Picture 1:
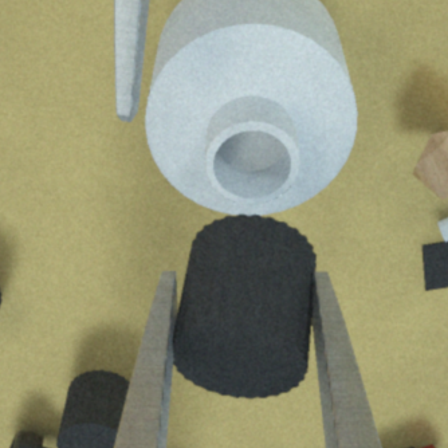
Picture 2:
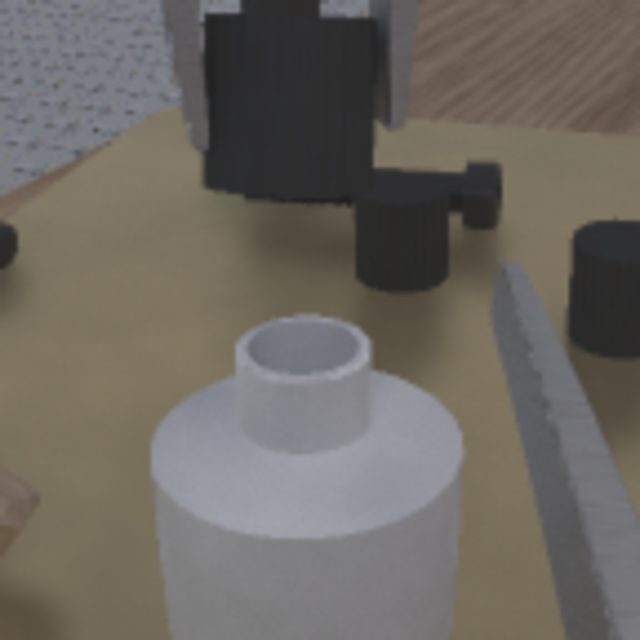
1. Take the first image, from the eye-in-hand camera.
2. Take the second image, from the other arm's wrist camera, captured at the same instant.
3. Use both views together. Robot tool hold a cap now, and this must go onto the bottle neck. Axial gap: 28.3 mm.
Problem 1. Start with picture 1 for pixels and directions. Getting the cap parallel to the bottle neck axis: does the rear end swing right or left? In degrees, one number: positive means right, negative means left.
7.6

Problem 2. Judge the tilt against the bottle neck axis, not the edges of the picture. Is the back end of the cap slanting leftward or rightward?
It slants leftward.

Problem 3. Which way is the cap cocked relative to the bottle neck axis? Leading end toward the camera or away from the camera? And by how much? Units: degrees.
Toward, 13.1°

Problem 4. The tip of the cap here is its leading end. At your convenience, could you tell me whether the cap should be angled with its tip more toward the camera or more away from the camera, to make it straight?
Away

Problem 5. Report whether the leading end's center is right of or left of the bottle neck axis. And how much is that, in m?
Left, 0.0005 m

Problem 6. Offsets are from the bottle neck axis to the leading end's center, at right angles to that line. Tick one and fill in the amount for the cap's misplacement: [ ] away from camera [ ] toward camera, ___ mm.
Away from camera, 9.6 mm

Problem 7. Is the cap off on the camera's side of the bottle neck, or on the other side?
the other side
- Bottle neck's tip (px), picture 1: [252, 165]
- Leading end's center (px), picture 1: [253, 257]
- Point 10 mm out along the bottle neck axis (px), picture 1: [252, 185]
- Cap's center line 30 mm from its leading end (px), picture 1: [238, 358]
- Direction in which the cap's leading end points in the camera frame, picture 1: [0.14, -0.78, 0.60]
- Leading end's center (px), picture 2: [287, 187]
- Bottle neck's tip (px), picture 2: [303, 346]
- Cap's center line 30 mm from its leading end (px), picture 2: [291, 24]
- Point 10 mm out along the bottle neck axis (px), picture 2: [301, 298]
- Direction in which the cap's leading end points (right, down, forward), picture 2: [-0.02, 0.98, 0.20]
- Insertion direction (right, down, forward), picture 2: [0.08, 0.90, 0.43]
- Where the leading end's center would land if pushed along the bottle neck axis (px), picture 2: [293, 323]
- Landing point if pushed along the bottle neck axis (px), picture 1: [251, 195]

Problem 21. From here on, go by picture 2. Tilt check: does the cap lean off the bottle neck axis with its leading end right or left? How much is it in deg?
Left, 4.5°
